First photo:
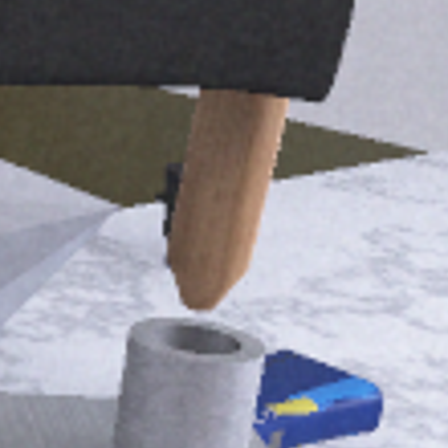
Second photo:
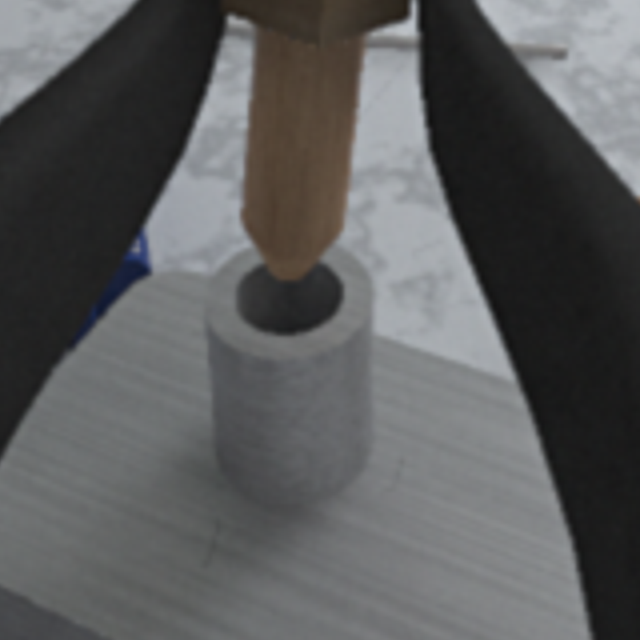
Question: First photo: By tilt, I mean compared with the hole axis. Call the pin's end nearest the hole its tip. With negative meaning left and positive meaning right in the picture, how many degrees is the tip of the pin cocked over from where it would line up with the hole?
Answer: -3°
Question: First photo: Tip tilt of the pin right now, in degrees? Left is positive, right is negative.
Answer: +3°
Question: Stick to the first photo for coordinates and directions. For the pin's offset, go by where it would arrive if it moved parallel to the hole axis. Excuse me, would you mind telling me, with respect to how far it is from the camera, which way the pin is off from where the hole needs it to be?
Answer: Too near the camera
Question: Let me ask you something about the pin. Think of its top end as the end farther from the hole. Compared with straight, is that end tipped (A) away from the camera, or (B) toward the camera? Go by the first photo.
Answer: B
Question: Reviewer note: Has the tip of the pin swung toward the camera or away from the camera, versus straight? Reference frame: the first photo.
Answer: The tip has swung 6° away from the camera.
